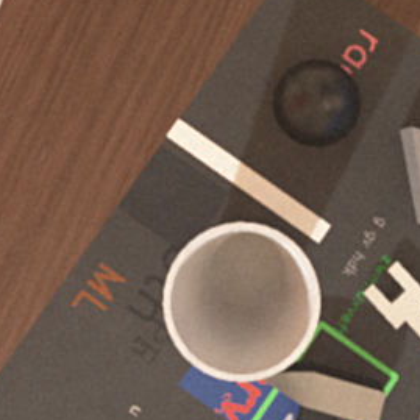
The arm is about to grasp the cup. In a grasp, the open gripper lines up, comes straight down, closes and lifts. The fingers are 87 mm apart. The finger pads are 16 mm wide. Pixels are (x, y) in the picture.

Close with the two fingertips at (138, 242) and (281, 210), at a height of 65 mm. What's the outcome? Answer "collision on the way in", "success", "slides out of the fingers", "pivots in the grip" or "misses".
slides out of the fingers
